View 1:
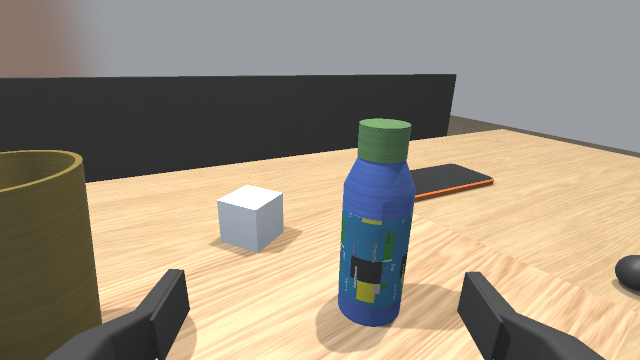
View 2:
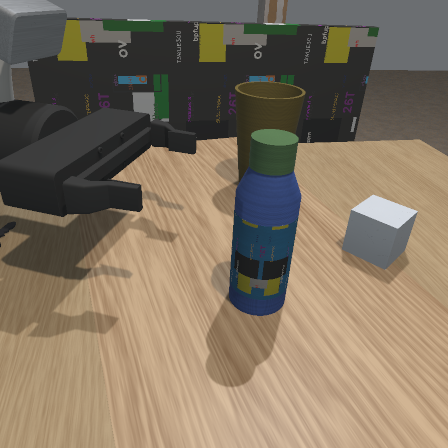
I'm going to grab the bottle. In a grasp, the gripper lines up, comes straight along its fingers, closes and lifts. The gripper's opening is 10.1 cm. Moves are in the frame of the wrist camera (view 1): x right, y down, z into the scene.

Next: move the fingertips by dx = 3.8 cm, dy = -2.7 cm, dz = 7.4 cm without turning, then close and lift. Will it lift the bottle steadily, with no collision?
Yes.

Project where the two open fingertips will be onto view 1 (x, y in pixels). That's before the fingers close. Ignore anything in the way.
[301, 201] and [470, 204]

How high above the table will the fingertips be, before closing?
7.7 cm
